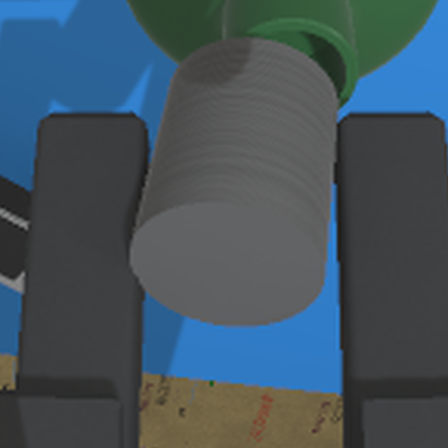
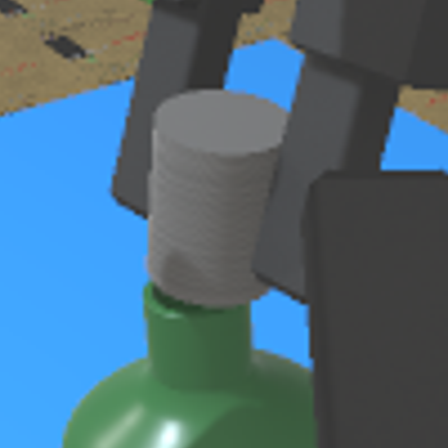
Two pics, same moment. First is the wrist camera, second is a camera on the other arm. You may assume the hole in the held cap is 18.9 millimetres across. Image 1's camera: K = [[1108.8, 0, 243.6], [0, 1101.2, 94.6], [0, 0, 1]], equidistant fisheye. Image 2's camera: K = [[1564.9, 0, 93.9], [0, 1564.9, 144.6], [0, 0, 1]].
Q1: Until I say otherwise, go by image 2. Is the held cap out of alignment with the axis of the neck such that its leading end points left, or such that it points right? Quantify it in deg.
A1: left, 7°
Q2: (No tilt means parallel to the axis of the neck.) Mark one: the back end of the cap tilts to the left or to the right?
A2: right
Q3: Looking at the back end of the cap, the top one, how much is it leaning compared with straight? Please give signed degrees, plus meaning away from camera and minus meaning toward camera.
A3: -2°
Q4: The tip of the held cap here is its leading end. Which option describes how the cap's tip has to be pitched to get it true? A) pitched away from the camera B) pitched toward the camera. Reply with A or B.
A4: B
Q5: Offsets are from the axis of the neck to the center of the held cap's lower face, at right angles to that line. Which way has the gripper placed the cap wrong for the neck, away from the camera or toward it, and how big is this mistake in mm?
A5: Toward the camera, 4 mm.
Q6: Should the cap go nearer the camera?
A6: No
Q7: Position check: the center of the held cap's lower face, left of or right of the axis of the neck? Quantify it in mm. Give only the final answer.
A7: right, 3 mm
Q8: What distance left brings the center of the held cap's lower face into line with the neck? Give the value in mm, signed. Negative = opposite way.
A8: 3
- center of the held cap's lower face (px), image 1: [253, 102]
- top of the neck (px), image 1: [290, 76]
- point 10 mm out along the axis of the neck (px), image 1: [293, 123]
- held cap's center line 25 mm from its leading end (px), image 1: [229, 250]
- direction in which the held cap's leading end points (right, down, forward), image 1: [0.11, -0.66, 0.74]
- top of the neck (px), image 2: [195, 288]
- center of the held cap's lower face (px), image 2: [212, 270]
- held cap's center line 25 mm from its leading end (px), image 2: [222, 135]
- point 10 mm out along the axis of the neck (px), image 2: [191, 236]
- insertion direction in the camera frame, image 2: [0.10, 0.90, 0.43]
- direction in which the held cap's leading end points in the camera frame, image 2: [-0.03, 0.88, 0.47]
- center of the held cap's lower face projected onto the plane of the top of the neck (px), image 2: [214, 299]
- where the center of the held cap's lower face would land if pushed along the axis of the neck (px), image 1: [252, 76]
